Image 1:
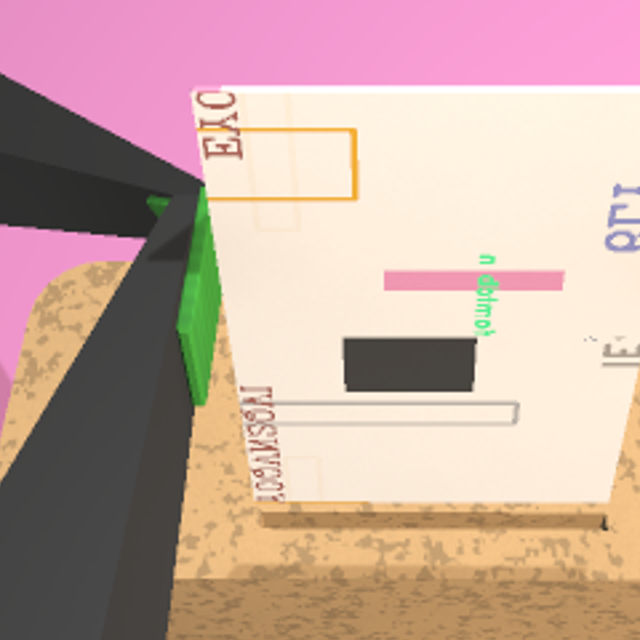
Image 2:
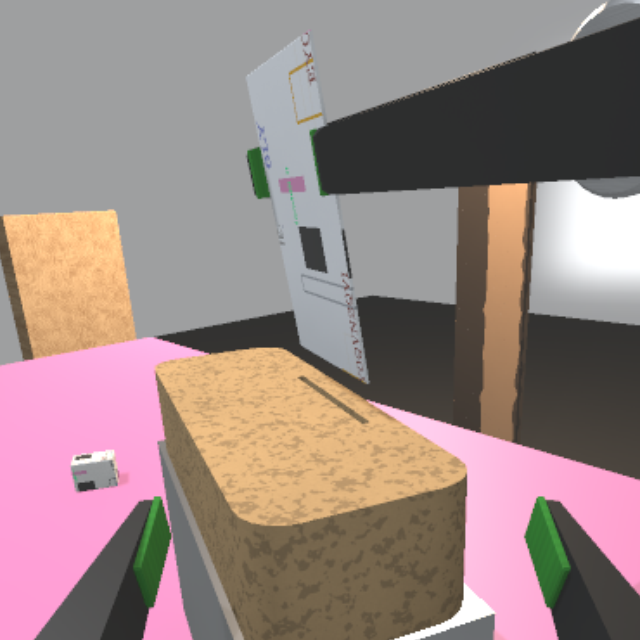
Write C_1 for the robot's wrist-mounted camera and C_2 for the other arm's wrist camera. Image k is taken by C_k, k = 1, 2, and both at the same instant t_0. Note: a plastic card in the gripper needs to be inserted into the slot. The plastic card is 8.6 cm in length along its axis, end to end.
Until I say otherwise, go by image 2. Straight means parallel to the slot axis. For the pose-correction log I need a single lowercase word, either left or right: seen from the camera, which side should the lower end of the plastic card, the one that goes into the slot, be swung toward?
left

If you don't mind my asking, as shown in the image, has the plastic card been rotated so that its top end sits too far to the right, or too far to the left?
Its top end sits 7.4° too far to the left.

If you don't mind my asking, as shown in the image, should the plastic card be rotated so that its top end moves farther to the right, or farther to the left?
Its top end should move 7.4° farther to the right.

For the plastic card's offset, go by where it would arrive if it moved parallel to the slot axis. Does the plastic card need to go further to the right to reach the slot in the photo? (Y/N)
N

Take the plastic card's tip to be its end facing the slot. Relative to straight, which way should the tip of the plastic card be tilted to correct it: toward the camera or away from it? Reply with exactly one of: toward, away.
toward

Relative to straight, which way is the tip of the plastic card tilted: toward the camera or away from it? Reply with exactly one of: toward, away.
away

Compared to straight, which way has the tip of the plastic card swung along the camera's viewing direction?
Away from the camera
